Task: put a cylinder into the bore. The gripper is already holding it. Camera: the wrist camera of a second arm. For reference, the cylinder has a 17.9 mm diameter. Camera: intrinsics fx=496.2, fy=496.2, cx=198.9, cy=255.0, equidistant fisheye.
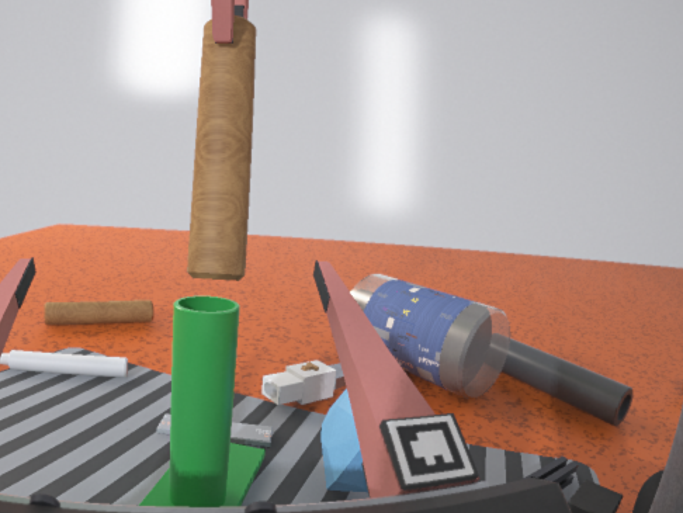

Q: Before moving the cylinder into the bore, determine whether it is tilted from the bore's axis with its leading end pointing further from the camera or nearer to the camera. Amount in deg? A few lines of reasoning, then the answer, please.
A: If it were straight, the cylinder would be seen about 78° from end-on
It's seen about 90° from end-on
Its top leans 90 - 78 = 12° further from the camera, so its leading end points nearer to the camera
=> nearer, 12 deg
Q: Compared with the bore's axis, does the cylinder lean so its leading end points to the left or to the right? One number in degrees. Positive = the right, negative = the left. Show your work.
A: Leading end at (215, 279)
50 mm back along its center line: (224, 122)
If it were straight, that would be at (223, 114)
The difference has a component of 2.6 px to the right
At about 3.24 px/mm, that's 2.6 / 3.24 = 0.8 mm
Its top leans asin(0.8 / 50) = 1° that way, so its leading end points to the left
=> -1
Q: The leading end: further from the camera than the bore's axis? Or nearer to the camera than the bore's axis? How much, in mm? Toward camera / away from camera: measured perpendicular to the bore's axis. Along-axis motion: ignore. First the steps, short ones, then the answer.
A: Leading end at (215, 279), bore at (206, 303)
Gap along the axis ≈ 8.7 mm
Pushed straight in, it lands at (214, 306)
Its miss has a component of 2.5 px nearer to the camera
Scale that way ≈ 0.84 px/mm
Offset = 2.5 / 0.84 = 3.0 mm
=> nearer, 3.0 mm
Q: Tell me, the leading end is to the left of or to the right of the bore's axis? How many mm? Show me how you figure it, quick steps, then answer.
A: Leading end at (215, 279), bore at (206, 303)
Gap along the axis ≈ 8.7 mm
Pushed straight in, it lands at (214, 306)
Its miss has a component of 7.7 px to the right
Scale that way ≈ 3.19 px/mm
Offset = 7.7 / 3.19 = 2.4 mm
=> right, 2.4 mm
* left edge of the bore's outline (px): (178, 302)
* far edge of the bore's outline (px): (207, 296)
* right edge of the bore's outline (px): (235, 305)
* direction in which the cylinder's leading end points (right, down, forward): [-0.06, 1.00, -0.04]
